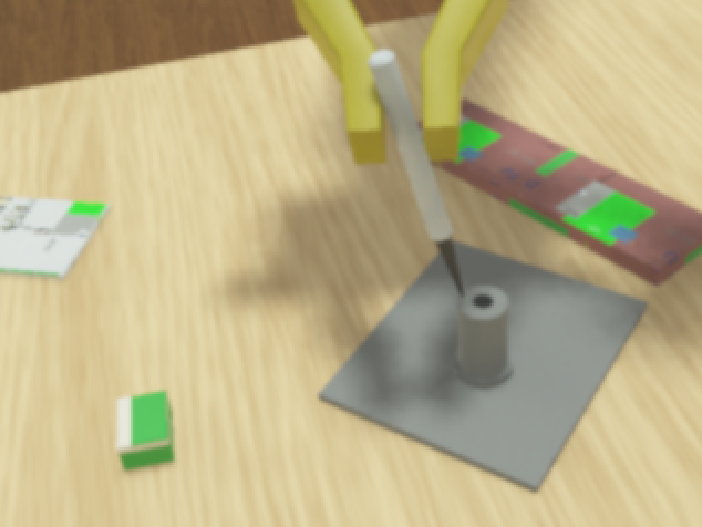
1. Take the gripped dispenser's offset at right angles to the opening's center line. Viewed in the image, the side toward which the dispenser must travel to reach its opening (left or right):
Right
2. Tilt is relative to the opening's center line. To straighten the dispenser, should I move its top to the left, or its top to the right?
Top to the right
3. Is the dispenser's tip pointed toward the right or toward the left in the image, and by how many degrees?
Toward the right, 13°
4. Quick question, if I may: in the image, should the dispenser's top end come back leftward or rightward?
It should come back 13° rightward.
